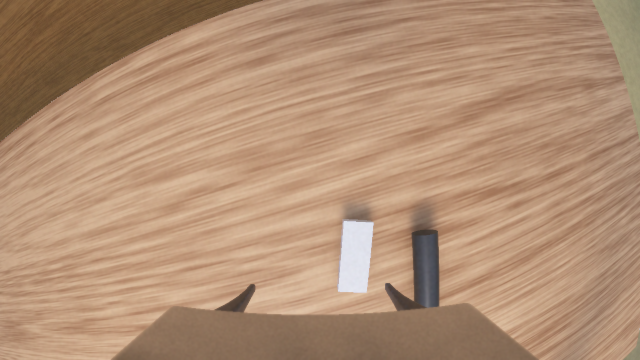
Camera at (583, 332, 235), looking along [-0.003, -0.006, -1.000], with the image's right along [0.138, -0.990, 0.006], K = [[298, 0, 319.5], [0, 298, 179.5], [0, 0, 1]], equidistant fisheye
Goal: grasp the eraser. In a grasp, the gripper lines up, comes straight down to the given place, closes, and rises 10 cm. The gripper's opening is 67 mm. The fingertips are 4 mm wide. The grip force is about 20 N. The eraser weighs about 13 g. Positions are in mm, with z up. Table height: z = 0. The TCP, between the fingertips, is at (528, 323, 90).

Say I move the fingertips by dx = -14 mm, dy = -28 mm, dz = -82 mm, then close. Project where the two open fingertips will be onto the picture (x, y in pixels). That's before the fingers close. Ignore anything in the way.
(310, 272) and (393, 269)

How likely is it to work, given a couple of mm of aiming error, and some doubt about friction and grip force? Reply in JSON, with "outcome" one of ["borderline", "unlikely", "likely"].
{"outcome": "likely"}

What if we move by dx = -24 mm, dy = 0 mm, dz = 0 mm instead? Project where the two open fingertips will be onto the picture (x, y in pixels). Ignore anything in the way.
(252, 325) and (376, 325)

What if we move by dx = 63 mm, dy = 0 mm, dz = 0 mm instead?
(269, 166) and (404, 165)

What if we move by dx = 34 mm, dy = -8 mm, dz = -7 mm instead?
(279, 224) and (406, 222)

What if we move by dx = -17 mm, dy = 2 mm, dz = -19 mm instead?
(256, 302) and (369, 301)

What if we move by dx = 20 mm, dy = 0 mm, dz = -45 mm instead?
(272, 234) and (375, 233)

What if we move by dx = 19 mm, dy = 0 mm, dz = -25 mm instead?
(267, 243) and (381, 241)

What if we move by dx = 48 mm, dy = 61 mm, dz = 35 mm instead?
(119, 178) and (265, 176)

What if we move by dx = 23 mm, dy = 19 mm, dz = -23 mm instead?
(235, 230) and (351, 231)
